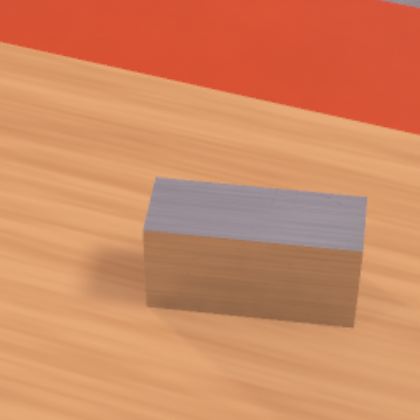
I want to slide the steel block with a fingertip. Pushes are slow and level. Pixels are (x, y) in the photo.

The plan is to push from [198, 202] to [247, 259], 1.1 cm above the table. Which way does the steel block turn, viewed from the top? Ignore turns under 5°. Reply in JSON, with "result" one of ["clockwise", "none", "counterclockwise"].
{"result": "counterclockwise"}
